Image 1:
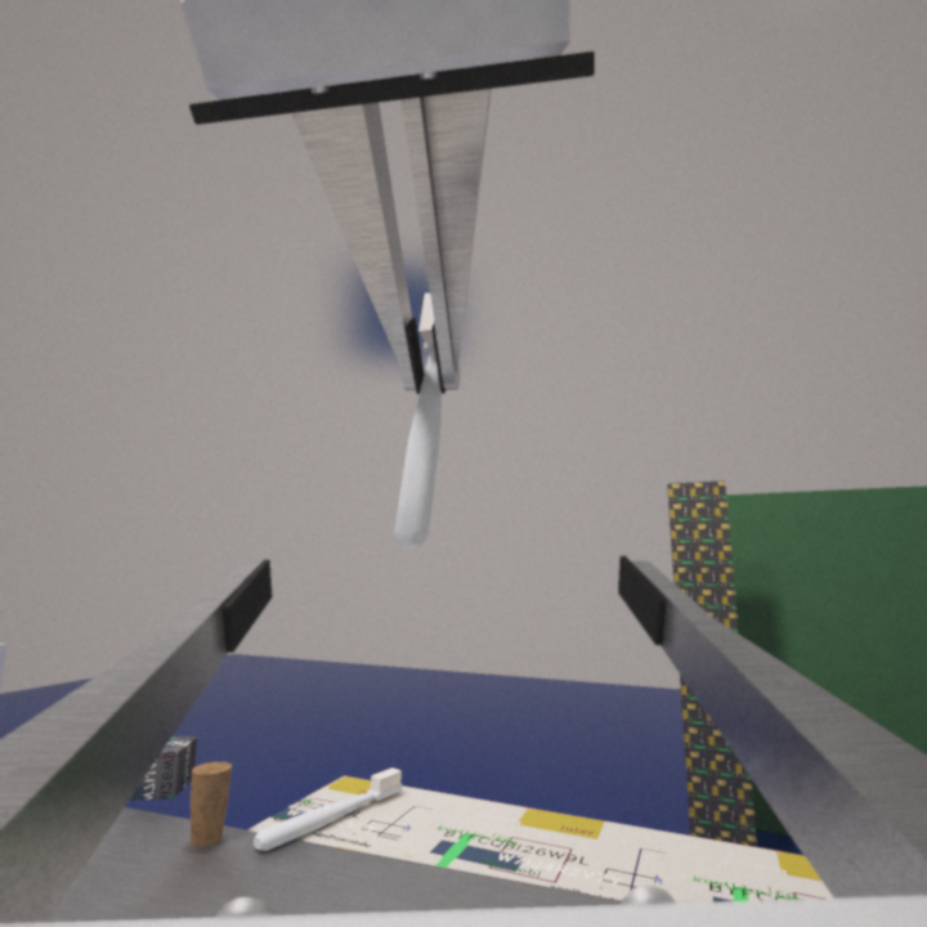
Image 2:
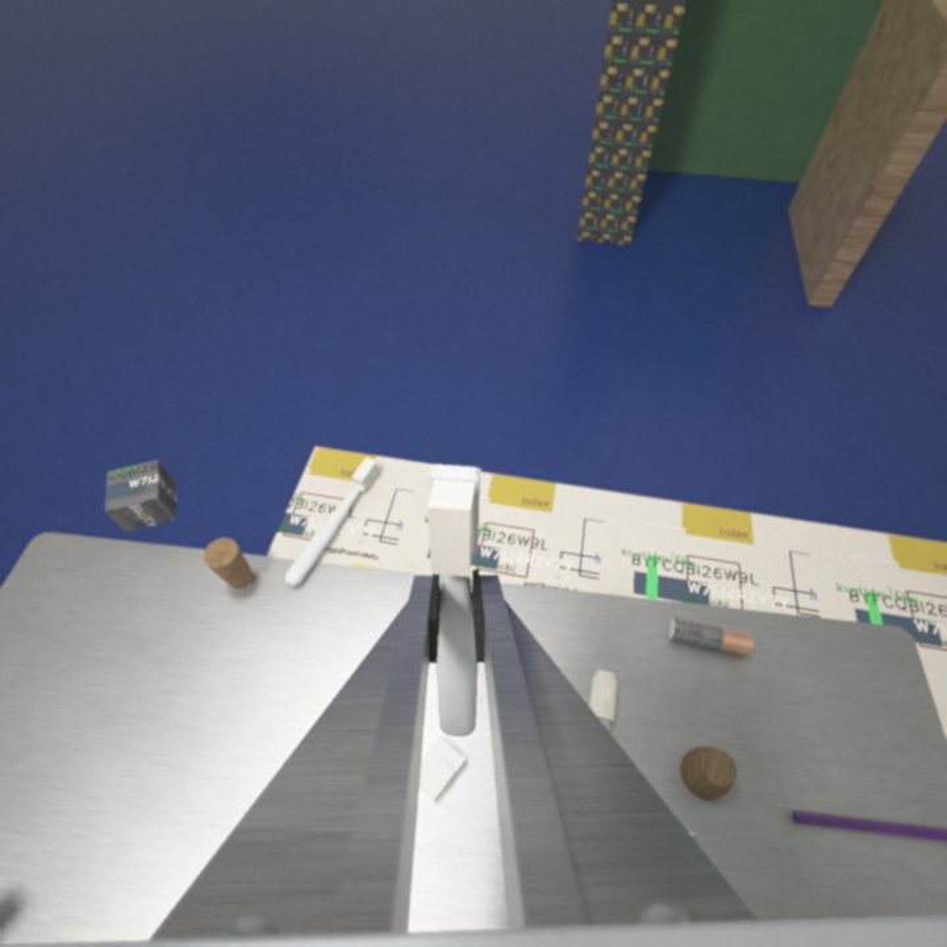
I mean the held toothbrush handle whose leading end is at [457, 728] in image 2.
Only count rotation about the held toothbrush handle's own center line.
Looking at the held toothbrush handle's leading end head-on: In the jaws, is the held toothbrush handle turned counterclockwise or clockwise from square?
Counterclockwise
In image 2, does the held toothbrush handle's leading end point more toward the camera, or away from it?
Away
